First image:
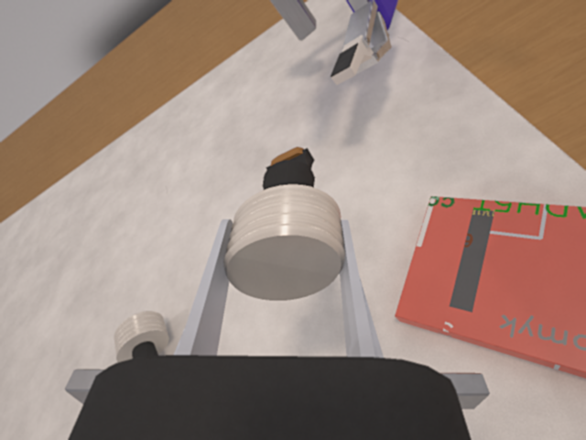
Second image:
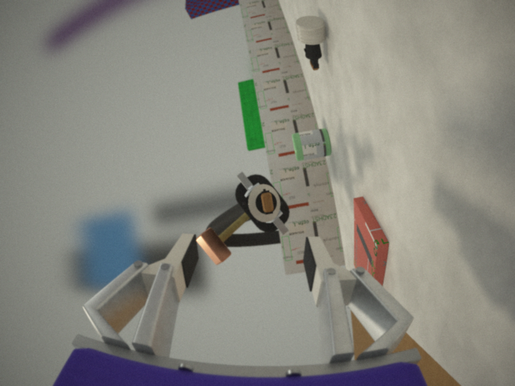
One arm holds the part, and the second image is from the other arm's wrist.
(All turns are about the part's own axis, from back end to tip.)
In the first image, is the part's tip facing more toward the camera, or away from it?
Away

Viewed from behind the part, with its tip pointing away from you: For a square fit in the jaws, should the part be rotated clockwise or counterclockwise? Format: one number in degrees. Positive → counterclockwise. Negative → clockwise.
-29
